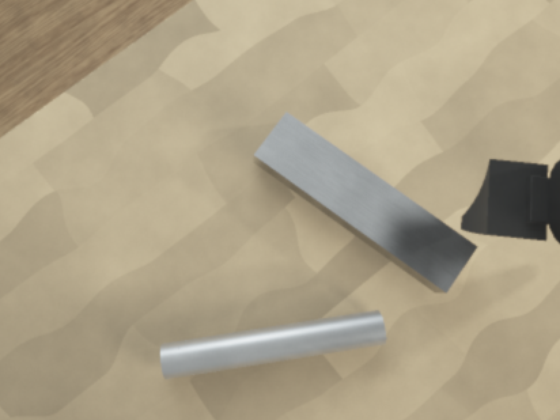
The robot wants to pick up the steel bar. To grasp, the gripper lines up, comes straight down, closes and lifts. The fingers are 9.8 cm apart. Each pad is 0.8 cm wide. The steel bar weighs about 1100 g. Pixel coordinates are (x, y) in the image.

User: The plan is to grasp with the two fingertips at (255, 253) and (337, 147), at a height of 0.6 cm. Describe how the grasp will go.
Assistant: It swings in the fingers, since they grip too far from its center of mass.
